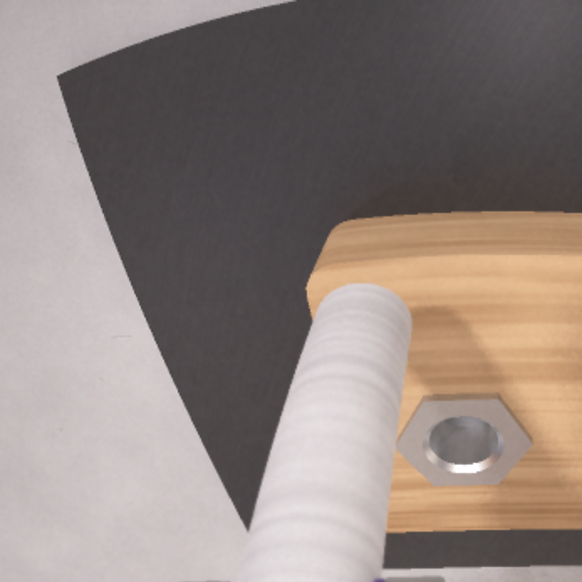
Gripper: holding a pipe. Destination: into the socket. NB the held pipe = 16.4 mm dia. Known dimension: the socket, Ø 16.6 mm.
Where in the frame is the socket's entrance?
[463, 445]

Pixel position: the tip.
[363, 324]

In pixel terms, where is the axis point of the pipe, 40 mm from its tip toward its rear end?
[323, 505]

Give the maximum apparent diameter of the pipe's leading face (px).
96 px

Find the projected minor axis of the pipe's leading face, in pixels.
78 px

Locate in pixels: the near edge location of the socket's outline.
[467, 420]

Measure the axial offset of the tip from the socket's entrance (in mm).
17 mm

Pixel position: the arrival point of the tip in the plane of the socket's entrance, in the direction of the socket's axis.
[376, 275]

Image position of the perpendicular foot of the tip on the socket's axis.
[462, 500]

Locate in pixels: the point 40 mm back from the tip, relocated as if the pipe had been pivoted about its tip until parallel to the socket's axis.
[322, 504]

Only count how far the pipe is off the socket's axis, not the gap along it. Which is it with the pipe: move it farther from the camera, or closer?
Move it farther from the camera, 44 mm.

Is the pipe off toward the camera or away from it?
toward

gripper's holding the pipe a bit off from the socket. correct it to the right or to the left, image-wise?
to the right

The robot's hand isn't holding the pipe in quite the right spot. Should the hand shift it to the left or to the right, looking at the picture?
It should shift it to the right.

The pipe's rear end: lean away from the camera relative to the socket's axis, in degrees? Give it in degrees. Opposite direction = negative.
0

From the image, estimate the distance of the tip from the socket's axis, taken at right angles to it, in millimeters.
49 mm
